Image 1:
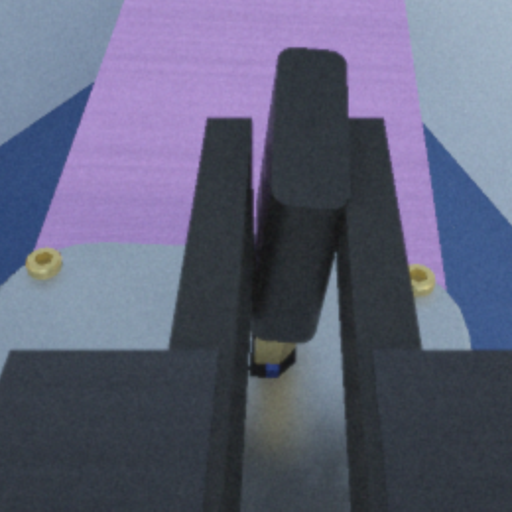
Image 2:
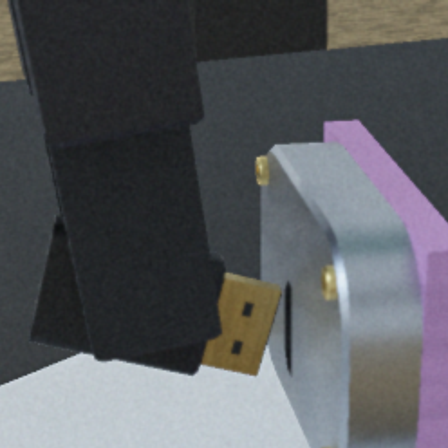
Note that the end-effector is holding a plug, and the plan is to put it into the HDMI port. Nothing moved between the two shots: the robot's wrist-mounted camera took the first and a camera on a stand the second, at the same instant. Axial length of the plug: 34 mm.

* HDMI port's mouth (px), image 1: (275, 325)
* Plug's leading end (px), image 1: (276, 304)
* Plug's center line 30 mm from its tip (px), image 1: (307, 146)
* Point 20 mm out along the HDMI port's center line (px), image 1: (279, 187)
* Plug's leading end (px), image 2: (268, 329)
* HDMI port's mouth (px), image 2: (288, 326)
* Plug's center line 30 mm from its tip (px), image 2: (68, 284)
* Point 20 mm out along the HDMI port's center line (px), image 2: (154, 336)
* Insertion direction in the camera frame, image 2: [0.97, -0.10, 0.23]
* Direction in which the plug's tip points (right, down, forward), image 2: [0.94, 0.19, 0.28]
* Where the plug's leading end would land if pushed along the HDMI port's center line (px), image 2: (288, 327)
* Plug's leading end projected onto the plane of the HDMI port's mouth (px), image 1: (276, 324)

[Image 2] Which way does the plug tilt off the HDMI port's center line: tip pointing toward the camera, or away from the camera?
Away

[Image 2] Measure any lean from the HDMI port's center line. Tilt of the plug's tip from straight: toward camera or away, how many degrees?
Away, 2°

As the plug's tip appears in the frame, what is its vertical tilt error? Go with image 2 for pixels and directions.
Tip tilted down

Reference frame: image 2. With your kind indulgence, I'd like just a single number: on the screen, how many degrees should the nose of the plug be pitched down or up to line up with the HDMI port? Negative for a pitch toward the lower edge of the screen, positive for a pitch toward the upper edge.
+17°

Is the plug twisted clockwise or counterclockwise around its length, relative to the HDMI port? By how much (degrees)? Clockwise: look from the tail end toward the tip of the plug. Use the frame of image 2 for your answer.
Counterclockwise, 1°
